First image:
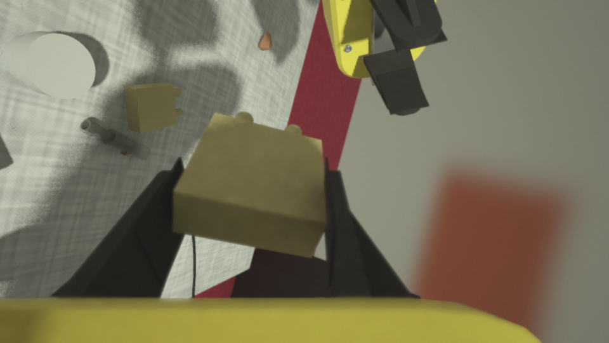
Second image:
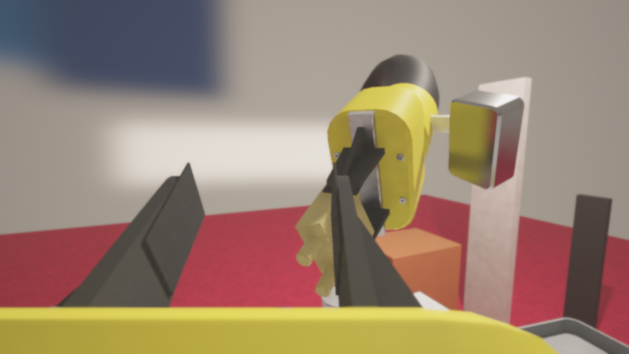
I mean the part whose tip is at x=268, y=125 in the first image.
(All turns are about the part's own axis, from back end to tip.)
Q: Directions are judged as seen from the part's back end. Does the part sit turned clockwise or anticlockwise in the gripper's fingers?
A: Clockwise

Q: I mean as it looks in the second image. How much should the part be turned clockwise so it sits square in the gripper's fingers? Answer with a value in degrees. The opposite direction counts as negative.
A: 17

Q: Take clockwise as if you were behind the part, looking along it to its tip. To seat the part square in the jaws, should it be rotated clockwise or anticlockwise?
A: Anticlockwise

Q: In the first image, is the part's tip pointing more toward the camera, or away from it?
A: Away

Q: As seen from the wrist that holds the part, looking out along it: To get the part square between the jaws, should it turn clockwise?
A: No
